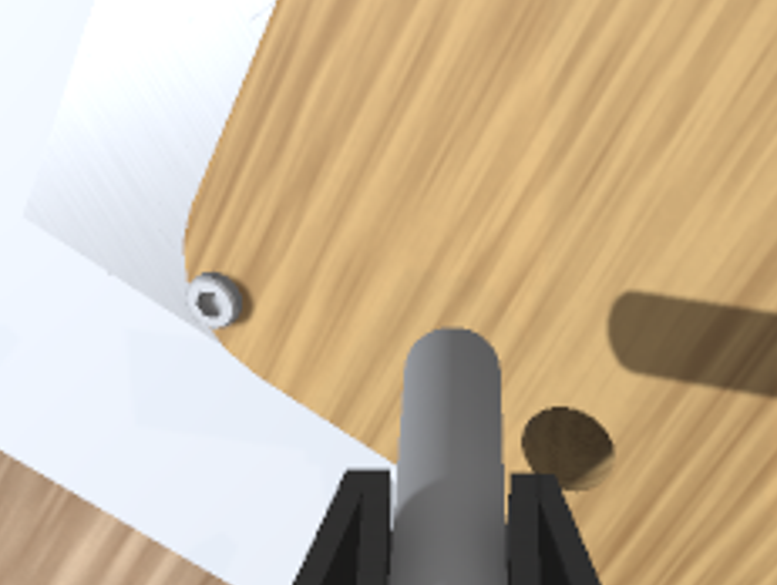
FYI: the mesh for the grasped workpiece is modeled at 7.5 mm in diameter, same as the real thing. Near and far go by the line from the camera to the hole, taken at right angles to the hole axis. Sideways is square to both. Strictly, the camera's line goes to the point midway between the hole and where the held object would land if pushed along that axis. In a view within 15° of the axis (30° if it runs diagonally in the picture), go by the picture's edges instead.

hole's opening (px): (567, 449)
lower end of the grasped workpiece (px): (452, 371)
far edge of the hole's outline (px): (545, 482)
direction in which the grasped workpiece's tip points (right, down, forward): [0.02, -0.53, 0.85]
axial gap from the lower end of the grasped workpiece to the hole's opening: 12.4 mm
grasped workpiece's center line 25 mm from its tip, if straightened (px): (323, 545)
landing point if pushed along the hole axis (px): (504, 301)
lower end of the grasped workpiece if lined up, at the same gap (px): (522, 526)
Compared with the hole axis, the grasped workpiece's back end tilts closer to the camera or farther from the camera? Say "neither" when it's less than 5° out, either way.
closer
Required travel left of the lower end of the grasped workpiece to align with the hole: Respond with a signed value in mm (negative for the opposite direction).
-11.4
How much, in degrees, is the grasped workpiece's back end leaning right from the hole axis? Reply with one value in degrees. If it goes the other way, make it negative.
16
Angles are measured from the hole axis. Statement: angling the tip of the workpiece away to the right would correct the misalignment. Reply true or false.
true
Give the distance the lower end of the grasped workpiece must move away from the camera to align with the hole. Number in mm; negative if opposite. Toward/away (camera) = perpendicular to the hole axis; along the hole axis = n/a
8.9
